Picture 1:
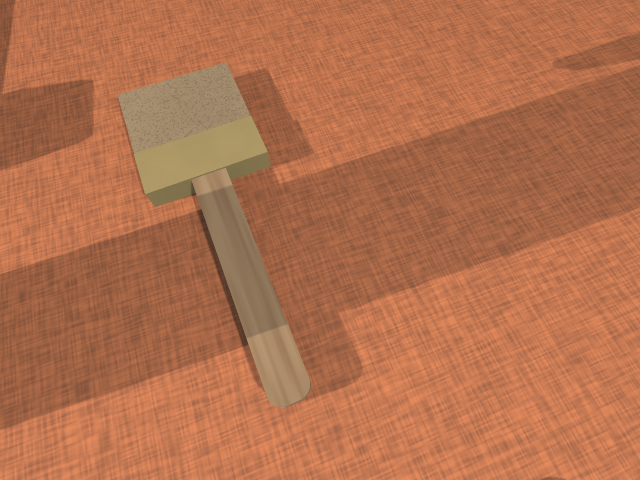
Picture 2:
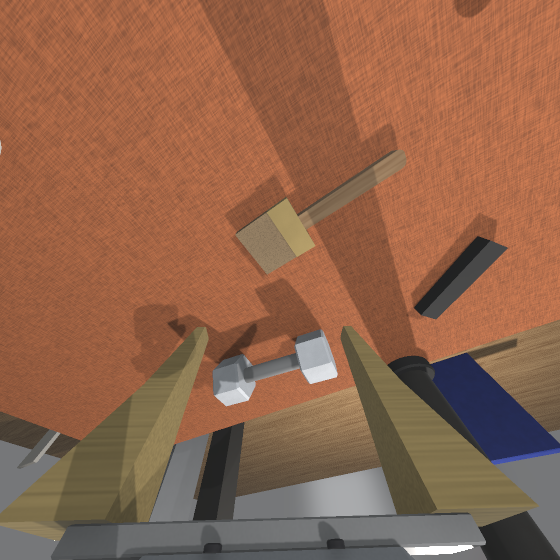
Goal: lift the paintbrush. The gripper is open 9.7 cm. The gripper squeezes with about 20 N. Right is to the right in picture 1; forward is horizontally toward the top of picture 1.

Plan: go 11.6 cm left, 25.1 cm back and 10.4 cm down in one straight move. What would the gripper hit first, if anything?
Nothing
